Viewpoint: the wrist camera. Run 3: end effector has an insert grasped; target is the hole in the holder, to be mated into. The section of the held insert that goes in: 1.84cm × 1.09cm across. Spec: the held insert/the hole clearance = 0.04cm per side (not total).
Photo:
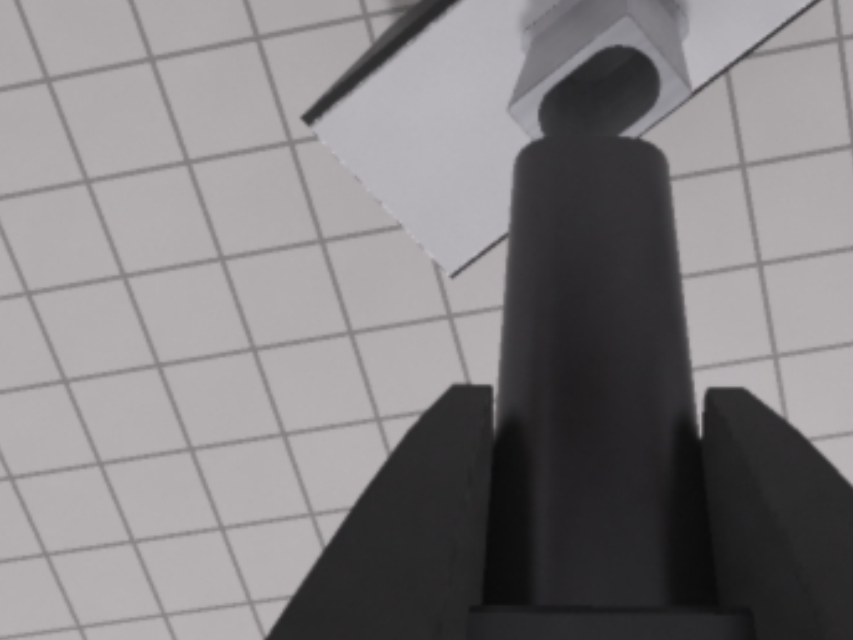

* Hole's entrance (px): [599, 101]
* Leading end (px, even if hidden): [591, 168]
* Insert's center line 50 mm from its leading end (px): [600, 584]
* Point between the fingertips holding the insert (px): [597, 445]
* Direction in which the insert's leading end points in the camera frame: [-0.01, -0.62, 0.78]
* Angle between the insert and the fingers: 29 degrees
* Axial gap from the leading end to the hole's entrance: 26 mm
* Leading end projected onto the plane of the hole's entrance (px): [597, 102]
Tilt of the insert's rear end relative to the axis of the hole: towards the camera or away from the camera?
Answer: Away
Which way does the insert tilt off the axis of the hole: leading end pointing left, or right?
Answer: Left
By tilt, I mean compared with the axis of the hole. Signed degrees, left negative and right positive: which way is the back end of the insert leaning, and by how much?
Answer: +4°
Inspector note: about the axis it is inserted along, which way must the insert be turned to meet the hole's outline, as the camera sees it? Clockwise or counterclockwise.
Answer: counterclockwise
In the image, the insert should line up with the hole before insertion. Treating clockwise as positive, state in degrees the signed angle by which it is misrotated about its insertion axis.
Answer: +42°
